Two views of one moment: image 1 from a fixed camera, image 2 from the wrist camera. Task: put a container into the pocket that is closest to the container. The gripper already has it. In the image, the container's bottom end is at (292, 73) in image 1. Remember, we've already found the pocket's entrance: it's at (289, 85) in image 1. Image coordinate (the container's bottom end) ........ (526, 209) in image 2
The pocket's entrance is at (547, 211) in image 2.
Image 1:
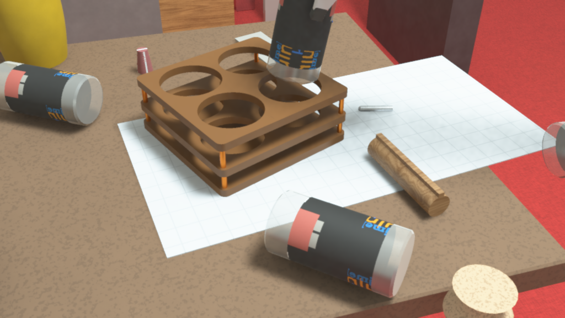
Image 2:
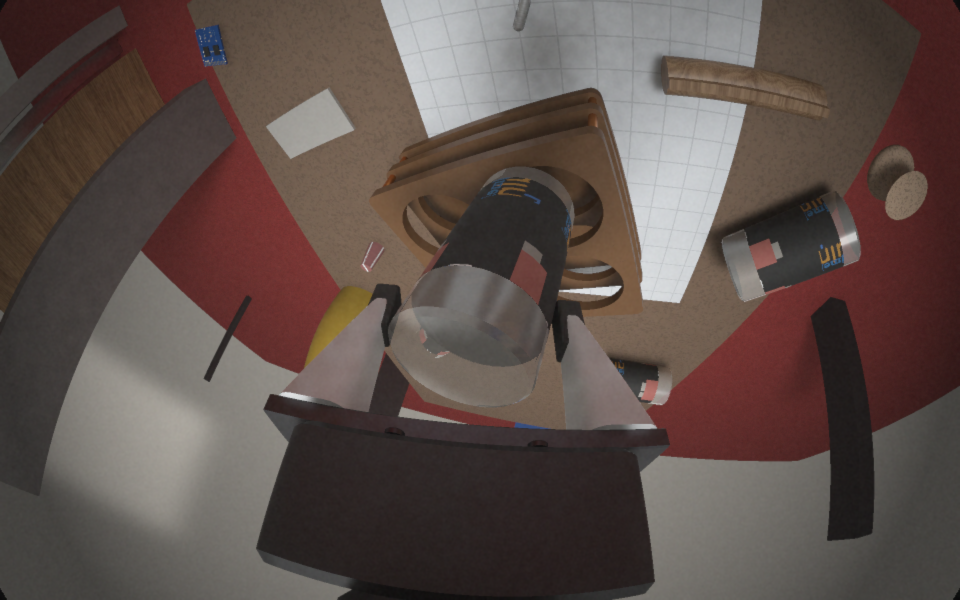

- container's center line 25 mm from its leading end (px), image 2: (515, 234)
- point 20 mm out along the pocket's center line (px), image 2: (543, 237)
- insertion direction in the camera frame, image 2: [0.24, -0.82, 0.51]
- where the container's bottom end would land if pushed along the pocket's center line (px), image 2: (528, 201)
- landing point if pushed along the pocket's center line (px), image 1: (292, 79)
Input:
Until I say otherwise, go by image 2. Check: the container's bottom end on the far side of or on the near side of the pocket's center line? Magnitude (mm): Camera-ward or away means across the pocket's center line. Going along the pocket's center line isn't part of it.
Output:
4.5 mm to the near side
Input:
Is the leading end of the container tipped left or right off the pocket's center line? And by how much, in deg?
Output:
5 degrees right
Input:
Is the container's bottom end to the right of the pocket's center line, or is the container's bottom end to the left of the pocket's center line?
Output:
left
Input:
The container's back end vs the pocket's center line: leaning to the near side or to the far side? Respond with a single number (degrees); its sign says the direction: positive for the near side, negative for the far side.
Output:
12
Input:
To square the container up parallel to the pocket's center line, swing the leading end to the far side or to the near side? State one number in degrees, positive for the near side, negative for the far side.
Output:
12
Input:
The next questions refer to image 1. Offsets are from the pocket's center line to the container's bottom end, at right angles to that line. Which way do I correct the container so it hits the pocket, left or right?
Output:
left
